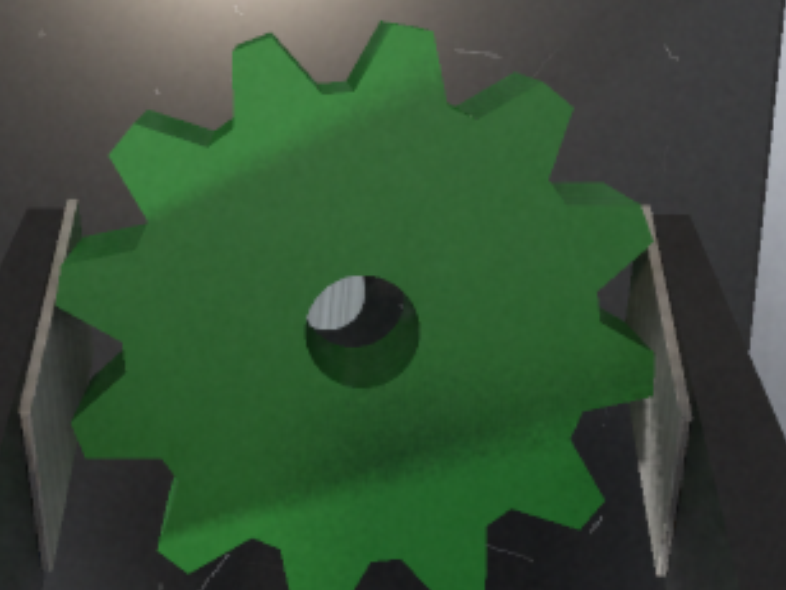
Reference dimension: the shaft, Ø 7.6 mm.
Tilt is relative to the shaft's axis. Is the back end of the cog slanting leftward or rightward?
It slants rightward.

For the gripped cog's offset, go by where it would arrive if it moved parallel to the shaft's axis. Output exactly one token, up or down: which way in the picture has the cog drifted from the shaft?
up

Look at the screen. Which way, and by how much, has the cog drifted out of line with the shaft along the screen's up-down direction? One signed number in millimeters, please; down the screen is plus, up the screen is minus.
-1.0 mm

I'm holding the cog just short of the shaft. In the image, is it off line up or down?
up

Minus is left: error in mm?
2.9 mm

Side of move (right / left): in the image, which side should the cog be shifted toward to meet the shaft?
Left

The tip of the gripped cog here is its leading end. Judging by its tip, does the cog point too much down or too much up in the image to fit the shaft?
up
